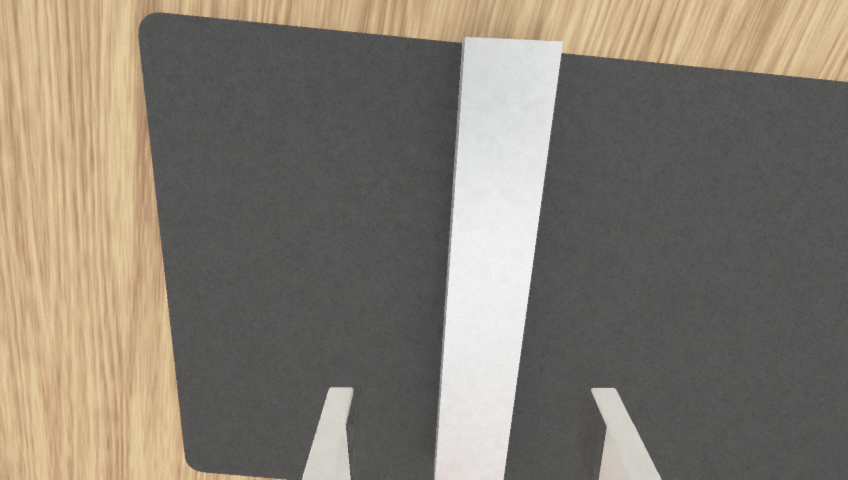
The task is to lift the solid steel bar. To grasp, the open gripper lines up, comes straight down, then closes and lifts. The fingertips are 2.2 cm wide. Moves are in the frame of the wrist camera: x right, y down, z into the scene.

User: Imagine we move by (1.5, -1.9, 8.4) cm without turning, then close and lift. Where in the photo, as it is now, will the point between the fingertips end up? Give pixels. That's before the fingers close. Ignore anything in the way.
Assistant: (485, 312)

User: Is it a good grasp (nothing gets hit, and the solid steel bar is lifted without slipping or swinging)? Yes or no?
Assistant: No
